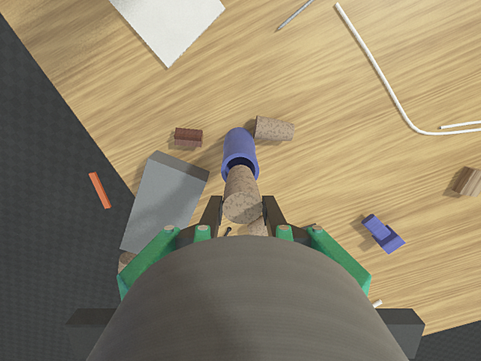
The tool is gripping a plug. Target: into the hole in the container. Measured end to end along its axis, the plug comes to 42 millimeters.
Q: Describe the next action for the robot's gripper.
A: Swing the plug's rear end 7° closer to the camera, pivoting on its tip. Then push it straight in.
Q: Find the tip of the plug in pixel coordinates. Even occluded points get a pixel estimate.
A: (240,175)
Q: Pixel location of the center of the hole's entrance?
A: (240,171)
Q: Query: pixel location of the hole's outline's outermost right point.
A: (255,170)
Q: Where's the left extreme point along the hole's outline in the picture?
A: (224,172)
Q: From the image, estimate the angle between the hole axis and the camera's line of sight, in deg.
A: 22
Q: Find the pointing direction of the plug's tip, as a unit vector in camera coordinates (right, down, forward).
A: [-0.04, -0.51, 0.86]
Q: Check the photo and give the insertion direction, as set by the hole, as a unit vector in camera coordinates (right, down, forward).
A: [-0.02, -0.40, 0.91]
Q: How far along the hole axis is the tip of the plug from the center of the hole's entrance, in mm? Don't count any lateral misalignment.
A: 8 mm
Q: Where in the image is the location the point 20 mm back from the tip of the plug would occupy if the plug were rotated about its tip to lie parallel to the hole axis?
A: (240,186)
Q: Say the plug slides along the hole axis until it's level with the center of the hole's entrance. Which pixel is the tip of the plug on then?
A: (240,171)
